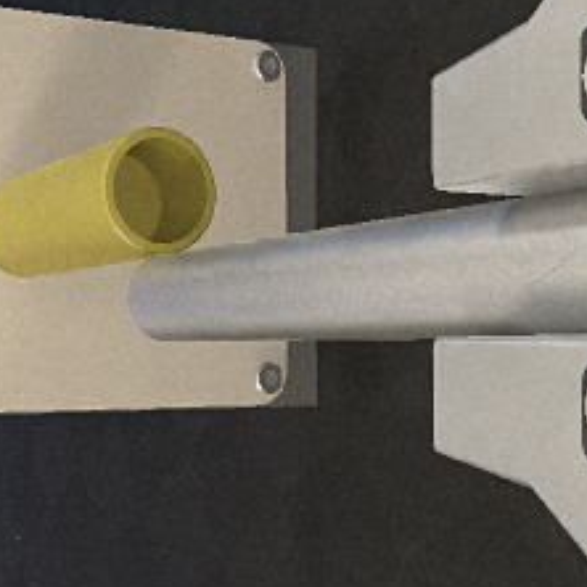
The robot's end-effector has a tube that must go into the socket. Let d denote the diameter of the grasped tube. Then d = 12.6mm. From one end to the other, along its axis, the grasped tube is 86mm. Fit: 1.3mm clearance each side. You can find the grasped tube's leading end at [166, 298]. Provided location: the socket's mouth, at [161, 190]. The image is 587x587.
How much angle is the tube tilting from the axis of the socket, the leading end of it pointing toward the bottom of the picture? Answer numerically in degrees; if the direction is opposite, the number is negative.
0

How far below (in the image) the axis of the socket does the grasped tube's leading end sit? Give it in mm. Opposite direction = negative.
15.2
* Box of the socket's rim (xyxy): [113, 137, 206, 243]
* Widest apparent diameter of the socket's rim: 107 px
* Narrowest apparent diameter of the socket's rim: 92 px
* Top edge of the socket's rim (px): [151, 138]
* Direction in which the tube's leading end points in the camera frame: [-0.43, 0.00, 0.90]
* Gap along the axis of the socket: 0.2 mm
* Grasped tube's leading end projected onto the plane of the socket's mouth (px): [166, 298]
